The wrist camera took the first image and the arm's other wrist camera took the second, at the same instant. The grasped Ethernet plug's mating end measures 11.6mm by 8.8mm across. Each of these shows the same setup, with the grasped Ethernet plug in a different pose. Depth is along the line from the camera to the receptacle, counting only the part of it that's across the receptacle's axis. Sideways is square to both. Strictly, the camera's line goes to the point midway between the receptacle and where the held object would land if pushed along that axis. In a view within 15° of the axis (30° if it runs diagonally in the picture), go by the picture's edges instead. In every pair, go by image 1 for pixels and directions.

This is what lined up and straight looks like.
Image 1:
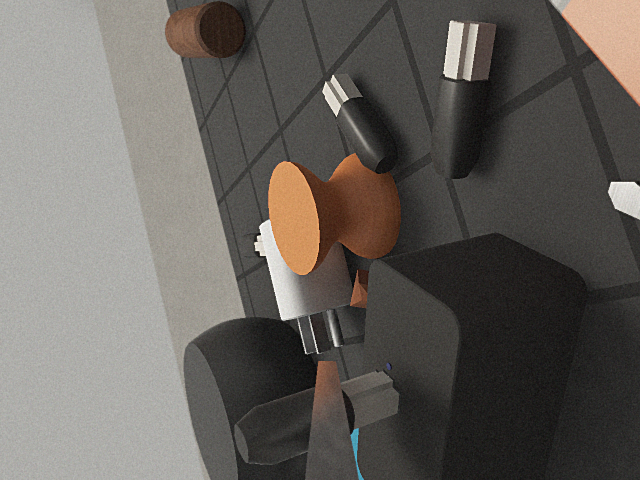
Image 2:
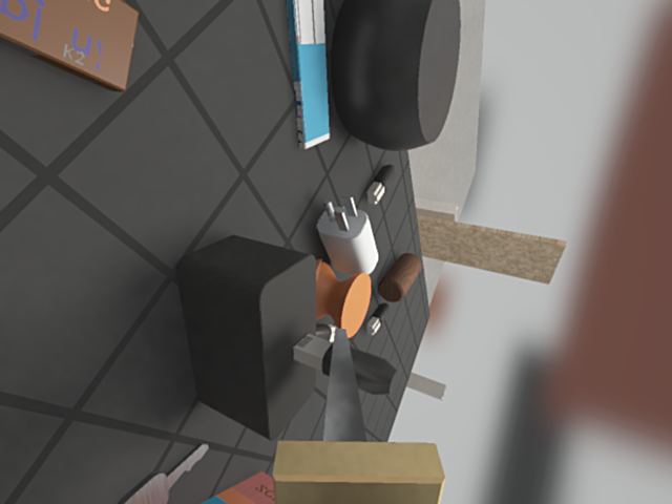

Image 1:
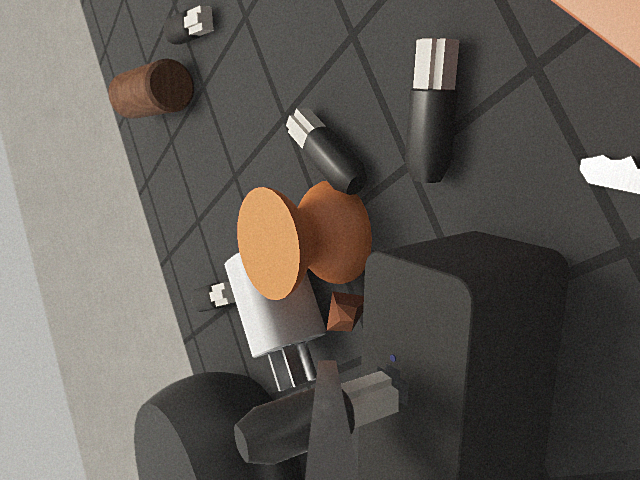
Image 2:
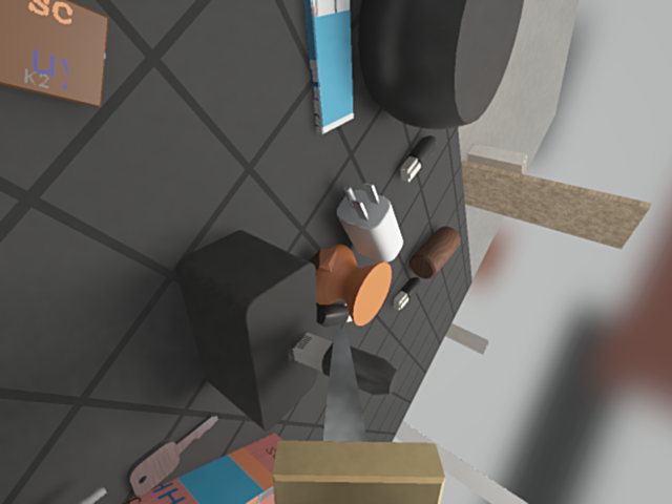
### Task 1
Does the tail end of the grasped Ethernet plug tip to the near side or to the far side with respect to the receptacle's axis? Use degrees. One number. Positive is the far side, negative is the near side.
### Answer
9.8

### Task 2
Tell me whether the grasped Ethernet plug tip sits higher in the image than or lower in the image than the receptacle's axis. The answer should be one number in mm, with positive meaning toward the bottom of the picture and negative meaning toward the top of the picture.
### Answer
1

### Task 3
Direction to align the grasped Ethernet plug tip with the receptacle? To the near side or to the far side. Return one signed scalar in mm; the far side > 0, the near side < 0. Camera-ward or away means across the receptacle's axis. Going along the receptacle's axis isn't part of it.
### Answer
-1

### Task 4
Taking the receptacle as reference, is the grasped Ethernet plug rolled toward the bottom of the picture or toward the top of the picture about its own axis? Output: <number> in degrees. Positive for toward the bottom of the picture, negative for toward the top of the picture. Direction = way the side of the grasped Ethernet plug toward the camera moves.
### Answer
-0.1
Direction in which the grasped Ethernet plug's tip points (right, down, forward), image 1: [0.88, -0.18, 0.45]

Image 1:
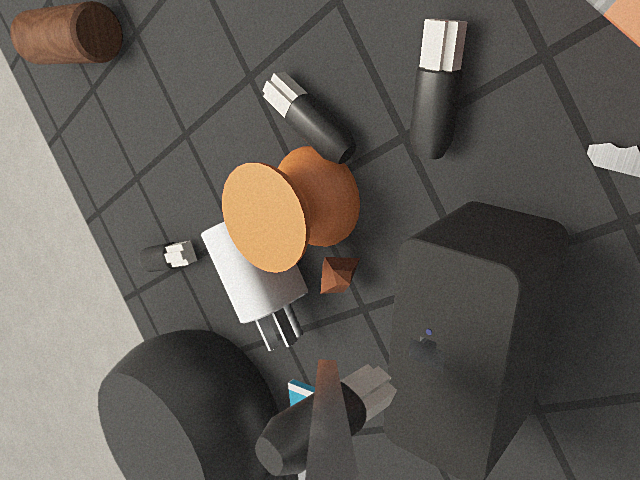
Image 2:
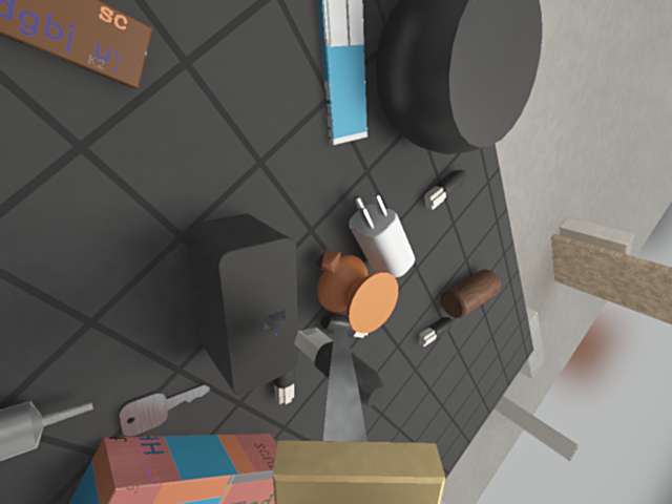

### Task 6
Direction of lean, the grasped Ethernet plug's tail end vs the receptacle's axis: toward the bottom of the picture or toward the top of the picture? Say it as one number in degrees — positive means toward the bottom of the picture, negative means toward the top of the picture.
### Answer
-6.1

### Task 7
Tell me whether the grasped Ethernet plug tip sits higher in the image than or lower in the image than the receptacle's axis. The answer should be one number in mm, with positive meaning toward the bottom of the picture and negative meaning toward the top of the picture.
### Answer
-3

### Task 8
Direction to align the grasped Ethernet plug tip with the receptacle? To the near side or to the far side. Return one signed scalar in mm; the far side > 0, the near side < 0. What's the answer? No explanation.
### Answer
-3

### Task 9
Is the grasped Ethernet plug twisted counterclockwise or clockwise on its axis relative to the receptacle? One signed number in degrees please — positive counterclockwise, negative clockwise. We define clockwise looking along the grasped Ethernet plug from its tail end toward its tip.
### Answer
-16.9
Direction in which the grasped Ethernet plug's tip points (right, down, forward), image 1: [0.67, -0.21, 0.71]

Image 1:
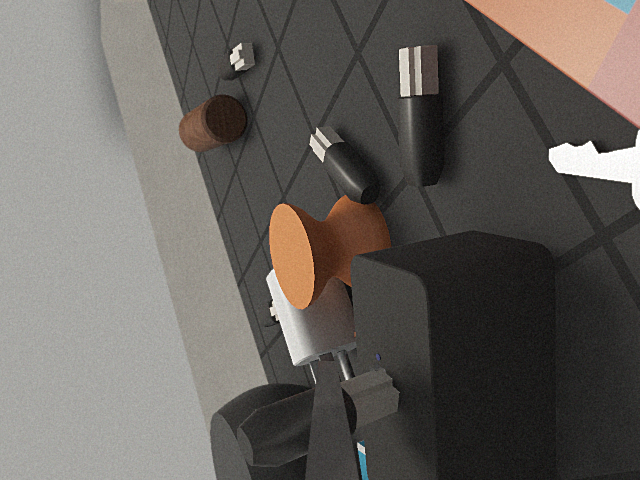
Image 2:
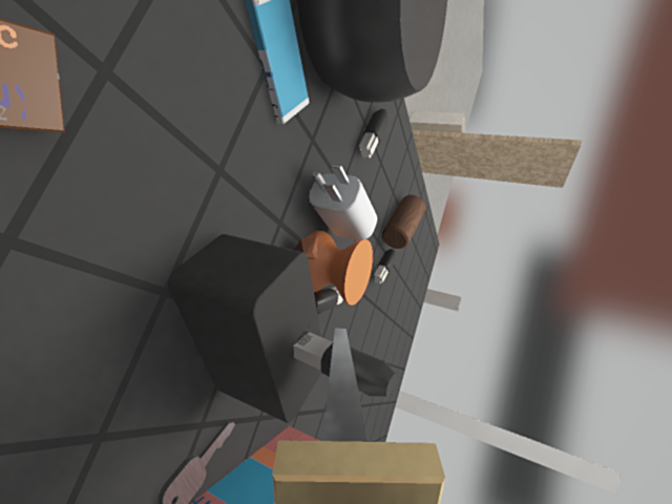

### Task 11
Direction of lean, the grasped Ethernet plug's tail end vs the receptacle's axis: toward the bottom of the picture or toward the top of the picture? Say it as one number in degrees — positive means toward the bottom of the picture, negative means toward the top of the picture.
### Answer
2.5

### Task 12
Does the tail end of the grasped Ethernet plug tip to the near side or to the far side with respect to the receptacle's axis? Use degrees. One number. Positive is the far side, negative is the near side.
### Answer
-3.9

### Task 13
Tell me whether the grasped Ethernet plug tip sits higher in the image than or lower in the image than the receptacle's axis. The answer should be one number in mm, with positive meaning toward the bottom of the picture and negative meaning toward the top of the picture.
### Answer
2

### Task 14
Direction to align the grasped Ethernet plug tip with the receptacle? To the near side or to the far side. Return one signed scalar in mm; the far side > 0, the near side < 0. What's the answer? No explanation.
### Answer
4

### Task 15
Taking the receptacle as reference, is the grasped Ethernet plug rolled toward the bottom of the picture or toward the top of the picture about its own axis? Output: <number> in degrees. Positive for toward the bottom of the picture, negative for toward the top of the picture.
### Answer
13.4
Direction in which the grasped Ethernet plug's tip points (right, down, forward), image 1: [0.85, -0.19, 0.50]
